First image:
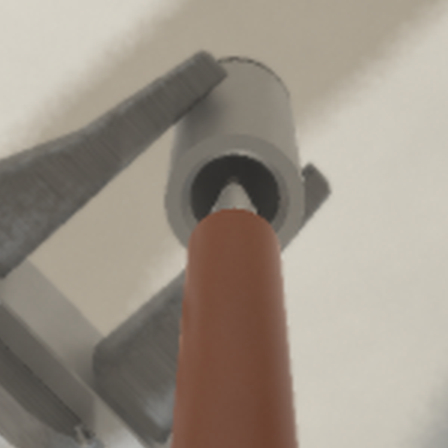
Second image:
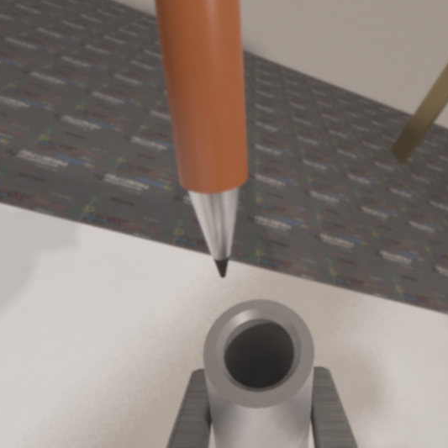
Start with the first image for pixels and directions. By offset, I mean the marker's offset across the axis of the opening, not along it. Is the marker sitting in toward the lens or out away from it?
in
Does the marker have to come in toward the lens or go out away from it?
out
